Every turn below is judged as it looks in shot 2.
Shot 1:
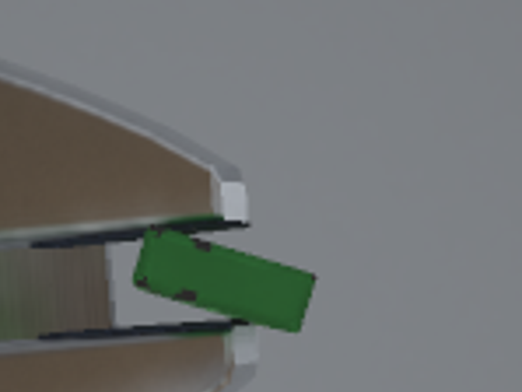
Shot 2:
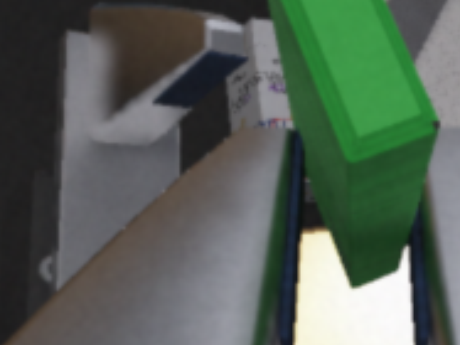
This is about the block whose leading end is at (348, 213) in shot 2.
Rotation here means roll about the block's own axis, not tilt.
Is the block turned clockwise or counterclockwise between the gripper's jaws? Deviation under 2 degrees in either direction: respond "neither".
counterclockwise
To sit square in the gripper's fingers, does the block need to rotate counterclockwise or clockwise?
clockwise
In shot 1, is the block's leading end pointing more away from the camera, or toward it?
toward
